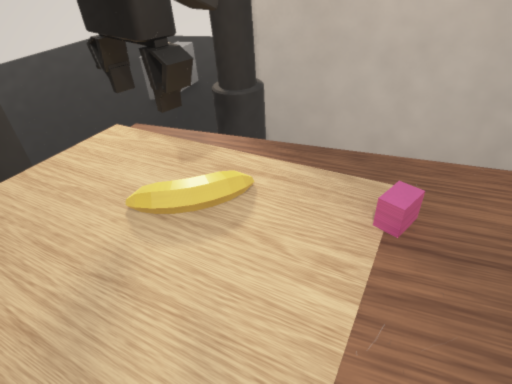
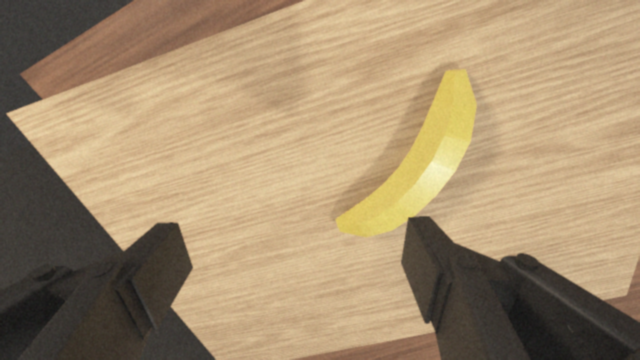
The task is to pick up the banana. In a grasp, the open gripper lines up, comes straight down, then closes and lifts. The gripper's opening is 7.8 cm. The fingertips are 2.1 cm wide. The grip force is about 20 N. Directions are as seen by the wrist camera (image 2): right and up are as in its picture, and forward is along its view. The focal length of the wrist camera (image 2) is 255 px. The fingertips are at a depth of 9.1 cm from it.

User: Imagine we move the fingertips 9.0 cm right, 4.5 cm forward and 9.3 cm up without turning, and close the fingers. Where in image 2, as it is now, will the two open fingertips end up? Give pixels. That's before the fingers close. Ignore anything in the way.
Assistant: (398, 51) and (544, 47)

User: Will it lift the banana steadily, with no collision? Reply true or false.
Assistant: false

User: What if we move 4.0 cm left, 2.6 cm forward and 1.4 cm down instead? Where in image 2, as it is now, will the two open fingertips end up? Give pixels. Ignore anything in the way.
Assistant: (130, 260) and (298, 256)

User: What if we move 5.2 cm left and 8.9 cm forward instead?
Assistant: (179, 213) and (289, 210)
